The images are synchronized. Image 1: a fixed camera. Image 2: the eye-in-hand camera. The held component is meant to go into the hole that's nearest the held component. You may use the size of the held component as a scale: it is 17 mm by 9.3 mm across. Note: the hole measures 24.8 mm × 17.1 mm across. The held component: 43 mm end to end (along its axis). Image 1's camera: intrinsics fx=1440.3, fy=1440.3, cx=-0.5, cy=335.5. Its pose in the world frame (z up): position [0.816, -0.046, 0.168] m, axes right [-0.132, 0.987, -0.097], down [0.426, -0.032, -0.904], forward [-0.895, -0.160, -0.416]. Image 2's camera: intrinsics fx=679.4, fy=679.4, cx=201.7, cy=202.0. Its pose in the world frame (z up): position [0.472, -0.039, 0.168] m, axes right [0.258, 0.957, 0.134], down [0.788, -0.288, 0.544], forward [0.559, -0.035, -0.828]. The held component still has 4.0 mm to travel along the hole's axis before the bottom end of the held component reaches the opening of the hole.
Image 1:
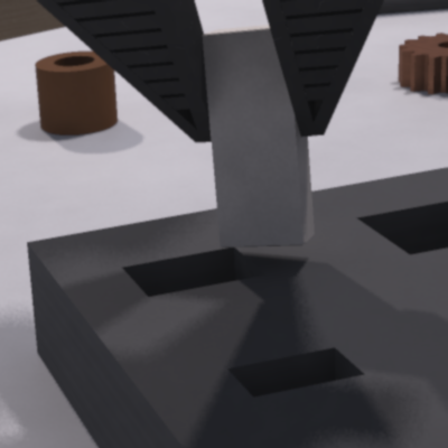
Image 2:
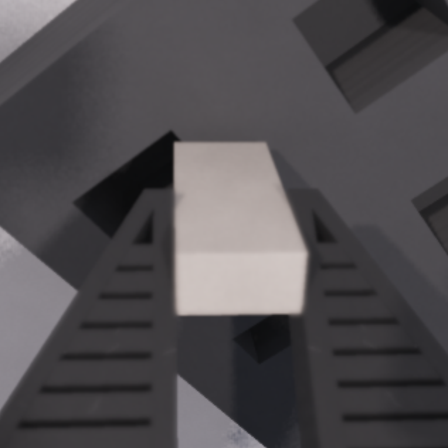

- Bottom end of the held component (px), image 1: [267, 241]
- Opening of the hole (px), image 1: [192, 271]
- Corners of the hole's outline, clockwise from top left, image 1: [121, 267], [234, 246], [266, 274], [148, 297]
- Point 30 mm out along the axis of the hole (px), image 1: [186, 128]
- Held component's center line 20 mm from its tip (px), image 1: [260, 143]
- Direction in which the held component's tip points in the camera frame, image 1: [0.12, 0.96, 0.26]
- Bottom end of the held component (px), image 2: [219, 165]
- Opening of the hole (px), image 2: [148, 195]
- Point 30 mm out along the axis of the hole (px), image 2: [160, 294]
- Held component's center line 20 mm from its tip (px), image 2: [227, 211]
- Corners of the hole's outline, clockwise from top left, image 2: [71, 202], [171, 129], [223, 188], [127, 254]
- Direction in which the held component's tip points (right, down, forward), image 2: [-0.04, -0.42, 0.91]
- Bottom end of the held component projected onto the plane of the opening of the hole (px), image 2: [216, 154]
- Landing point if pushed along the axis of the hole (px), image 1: [267, 259]
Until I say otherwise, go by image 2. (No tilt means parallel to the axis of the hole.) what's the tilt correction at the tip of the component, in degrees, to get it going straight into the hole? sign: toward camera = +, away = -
+9°
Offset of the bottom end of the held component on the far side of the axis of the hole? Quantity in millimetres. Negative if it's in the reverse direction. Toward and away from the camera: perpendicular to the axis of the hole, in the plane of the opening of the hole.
-6
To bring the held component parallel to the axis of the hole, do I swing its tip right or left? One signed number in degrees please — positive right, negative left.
-4
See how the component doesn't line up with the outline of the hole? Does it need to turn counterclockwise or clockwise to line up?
counterclockwise
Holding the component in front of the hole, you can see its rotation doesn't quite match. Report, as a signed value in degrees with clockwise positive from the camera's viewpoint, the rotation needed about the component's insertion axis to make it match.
-38 degrees
